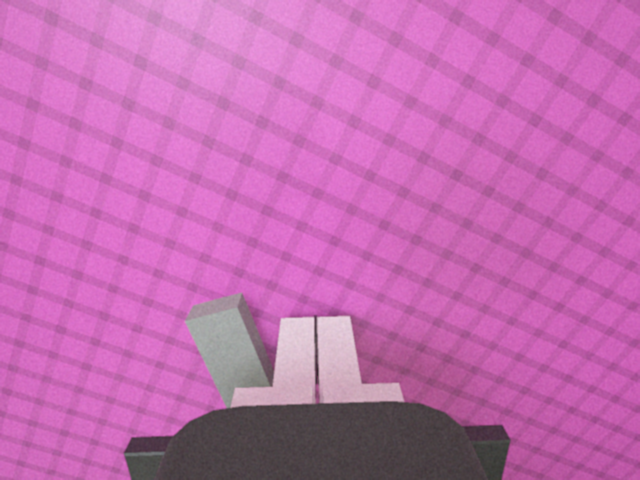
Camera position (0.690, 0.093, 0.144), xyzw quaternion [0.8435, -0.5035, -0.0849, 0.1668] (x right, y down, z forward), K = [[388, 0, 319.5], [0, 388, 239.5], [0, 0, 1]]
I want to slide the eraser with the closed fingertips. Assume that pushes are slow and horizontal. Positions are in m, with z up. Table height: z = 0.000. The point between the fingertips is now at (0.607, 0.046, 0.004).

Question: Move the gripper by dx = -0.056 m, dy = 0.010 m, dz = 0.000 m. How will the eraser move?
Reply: It slides, and turns clockwise by about 40° (seen from above).

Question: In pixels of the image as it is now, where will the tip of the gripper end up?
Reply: (240, 410)
